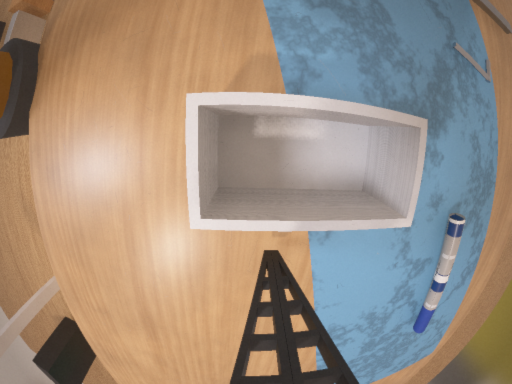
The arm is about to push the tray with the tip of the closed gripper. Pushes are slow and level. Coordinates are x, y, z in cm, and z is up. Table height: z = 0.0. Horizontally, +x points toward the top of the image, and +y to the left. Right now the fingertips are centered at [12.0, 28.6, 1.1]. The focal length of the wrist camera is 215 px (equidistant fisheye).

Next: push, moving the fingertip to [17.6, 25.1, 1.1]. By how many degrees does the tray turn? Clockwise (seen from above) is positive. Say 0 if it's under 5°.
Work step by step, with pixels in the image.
The push goes from [270, 253] to [341, 153].
In the image, it goes mostly up.
The center of mass is at [305, 157]. Projected to the push's height, it's at [300, 155].
The push's line passes right of the center of mass.
Pushing up, right of the center of mass, turns it counterclockwise.
Answer: -27
